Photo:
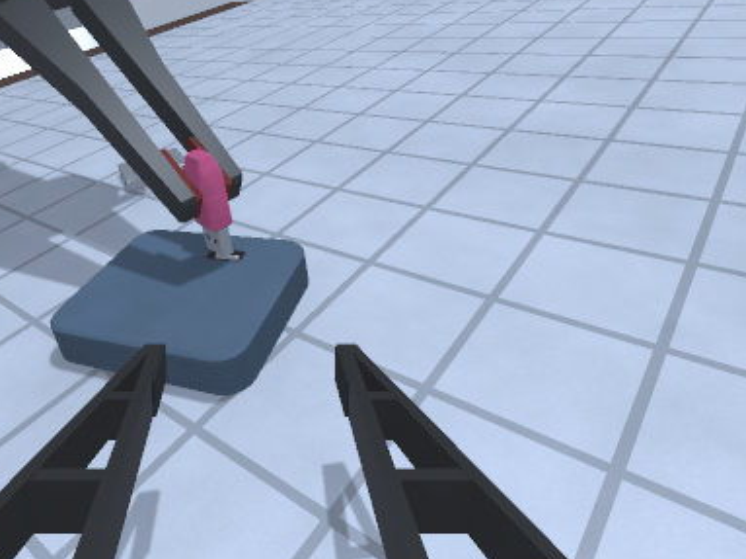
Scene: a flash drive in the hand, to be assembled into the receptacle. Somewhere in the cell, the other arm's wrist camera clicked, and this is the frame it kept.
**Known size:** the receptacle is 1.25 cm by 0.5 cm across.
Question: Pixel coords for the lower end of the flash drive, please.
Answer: (220, 250)
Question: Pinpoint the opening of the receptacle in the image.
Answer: (225, 255)
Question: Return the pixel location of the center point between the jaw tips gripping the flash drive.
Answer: (214, 201)
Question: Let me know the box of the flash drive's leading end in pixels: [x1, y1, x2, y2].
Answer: [206, 242, 234, 258]
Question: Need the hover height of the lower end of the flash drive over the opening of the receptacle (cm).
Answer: 0.2
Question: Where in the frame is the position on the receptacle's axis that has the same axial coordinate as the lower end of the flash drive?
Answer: (224, 250)
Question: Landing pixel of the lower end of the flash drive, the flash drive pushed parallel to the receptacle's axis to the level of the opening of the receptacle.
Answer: (221, 254)
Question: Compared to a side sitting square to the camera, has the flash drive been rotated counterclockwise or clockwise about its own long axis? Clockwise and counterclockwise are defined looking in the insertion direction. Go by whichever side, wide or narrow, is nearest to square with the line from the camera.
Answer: counterclockwise
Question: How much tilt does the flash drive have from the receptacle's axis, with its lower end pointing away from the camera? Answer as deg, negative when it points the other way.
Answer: 0
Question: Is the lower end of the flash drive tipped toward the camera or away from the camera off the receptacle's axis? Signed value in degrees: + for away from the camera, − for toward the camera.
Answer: 0
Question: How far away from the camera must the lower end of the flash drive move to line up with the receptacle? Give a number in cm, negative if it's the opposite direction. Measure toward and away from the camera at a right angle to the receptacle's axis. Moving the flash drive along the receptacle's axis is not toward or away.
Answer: -0.1
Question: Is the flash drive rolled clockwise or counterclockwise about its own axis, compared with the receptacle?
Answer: clockwise
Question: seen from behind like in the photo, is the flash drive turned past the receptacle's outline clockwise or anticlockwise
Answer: clockwise
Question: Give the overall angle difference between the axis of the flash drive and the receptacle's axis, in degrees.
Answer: 0
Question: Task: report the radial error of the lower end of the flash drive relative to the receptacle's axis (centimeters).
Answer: 0.2
